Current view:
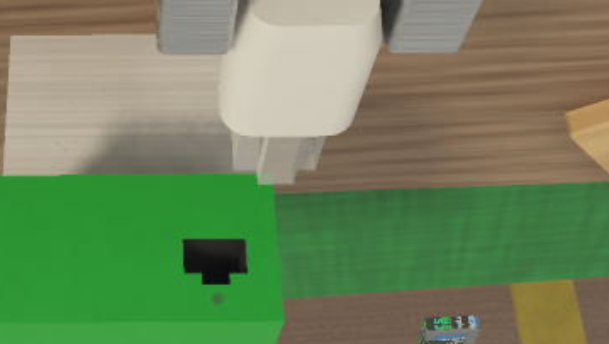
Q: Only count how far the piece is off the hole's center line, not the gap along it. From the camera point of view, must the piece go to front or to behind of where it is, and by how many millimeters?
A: To behind, 3.1 mm
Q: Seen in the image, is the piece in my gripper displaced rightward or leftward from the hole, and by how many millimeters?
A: Rightward, 5.5 mm
